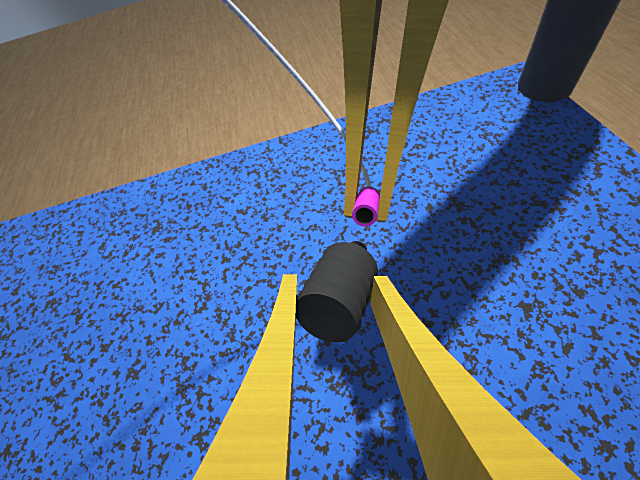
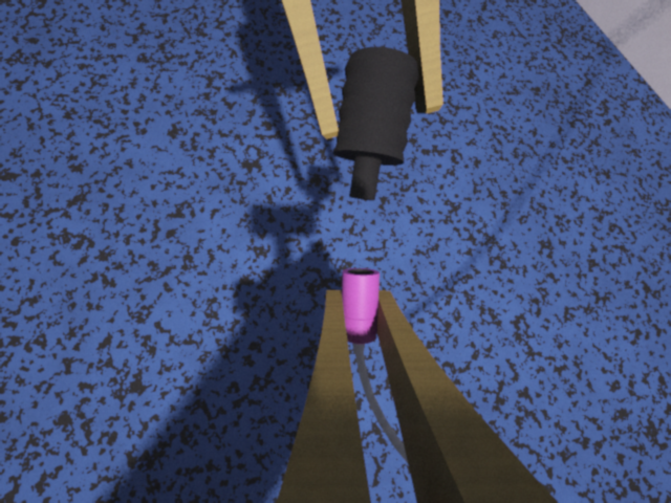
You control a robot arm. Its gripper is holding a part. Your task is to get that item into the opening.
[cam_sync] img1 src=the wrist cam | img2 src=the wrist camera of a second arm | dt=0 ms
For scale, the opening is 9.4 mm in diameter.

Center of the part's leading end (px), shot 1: (357, 248)
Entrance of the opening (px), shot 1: (364, 215)
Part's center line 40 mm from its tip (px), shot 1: (328, 309)
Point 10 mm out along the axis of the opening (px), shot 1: (362, 225)
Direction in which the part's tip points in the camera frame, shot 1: [0.35, -0.52, 0.78]
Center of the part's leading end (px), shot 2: (361, 198)
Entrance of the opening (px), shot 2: (360, 271)
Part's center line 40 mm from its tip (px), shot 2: (380, 79)
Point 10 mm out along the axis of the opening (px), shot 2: (361, 243)
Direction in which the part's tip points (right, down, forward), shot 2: [-0.15, 0.98, 0.12]
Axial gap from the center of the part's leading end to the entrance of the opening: 25.1 mm
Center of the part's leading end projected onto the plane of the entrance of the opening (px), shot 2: (359, 269)
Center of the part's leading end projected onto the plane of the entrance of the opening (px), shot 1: (363, 222)
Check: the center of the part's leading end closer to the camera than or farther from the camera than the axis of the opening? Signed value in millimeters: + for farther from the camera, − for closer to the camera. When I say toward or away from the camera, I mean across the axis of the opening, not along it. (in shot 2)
4.0
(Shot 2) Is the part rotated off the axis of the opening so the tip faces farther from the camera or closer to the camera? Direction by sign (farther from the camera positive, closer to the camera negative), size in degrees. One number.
-2
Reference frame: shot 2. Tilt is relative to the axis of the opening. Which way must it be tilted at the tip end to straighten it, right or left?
right
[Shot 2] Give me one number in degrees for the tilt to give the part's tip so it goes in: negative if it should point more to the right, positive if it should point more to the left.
-7°
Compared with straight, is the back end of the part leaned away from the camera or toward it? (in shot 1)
Away from the camera
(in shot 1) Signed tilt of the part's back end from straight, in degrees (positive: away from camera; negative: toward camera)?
+2°
